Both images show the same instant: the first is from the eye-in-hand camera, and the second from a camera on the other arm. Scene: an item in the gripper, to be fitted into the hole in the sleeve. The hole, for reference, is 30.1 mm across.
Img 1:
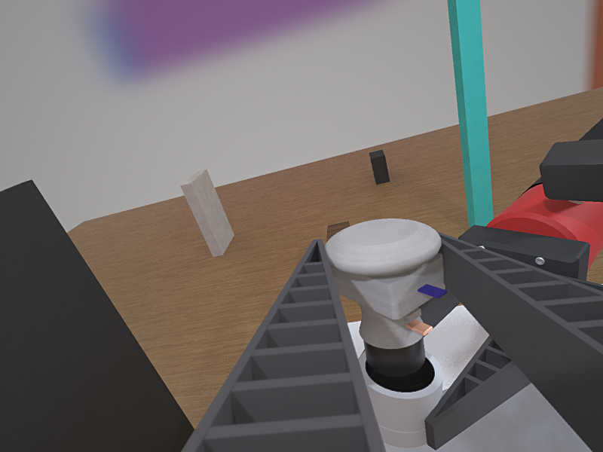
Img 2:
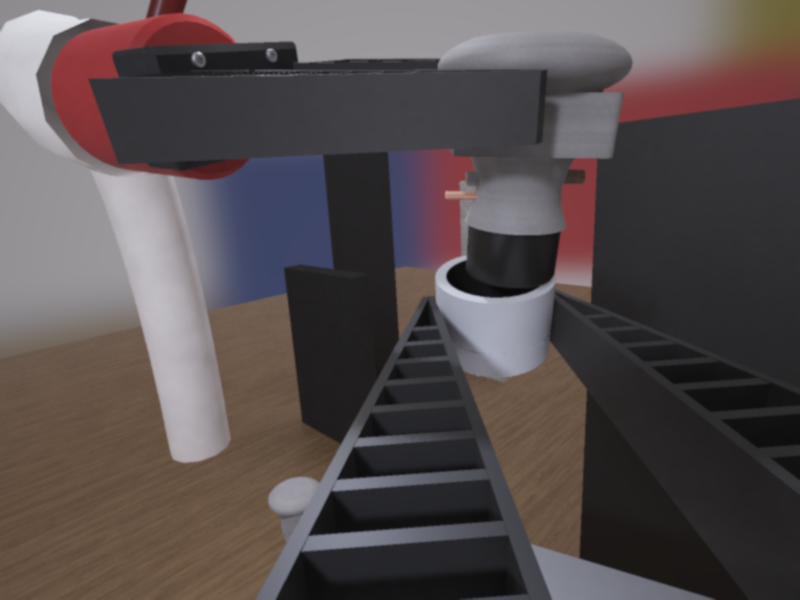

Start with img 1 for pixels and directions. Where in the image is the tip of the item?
(395, 357)
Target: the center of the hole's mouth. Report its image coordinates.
(399, 367)
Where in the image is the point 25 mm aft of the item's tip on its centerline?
(388, 310)
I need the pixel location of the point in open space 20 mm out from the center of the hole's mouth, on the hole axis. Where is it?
(399, 328)
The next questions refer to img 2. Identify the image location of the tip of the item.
(508, 273)
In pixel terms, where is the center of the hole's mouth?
(494, 275)
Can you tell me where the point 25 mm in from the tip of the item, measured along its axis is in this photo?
(517, 190)
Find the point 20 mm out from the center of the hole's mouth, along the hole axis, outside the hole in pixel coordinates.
(496, 213)
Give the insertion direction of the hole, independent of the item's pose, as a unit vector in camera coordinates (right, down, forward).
[0.07, 0.88, 0.47]
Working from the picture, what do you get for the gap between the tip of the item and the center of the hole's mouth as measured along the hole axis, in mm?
1.6
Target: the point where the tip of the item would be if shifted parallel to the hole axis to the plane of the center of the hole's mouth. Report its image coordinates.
(508, 277)
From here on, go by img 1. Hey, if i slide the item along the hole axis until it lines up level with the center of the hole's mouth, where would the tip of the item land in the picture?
(395, 360)
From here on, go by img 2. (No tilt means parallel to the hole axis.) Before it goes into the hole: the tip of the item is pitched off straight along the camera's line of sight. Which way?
Toward the lens
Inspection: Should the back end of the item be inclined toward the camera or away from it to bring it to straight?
The back end should be inclined 6° toward the camera.
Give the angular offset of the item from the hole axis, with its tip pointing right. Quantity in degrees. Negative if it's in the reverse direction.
-3
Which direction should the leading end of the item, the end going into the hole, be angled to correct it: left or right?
right
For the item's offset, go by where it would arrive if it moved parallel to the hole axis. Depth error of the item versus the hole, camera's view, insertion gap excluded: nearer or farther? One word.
nearer
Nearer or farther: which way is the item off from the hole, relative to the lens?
Nearer
